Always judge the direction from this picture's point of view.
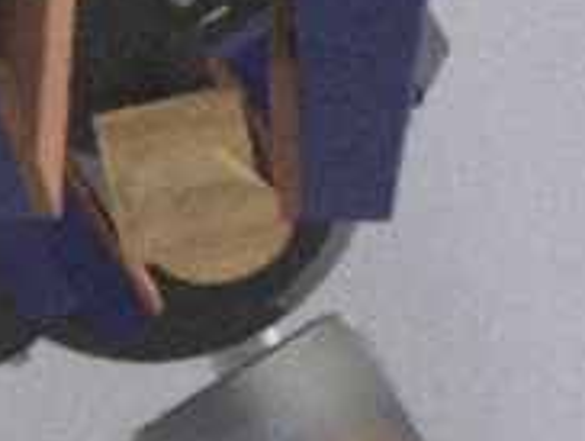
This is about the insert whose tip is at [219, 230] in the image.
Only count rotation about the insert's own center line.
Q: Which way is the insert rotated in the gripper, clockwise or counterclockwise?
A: Clockwise
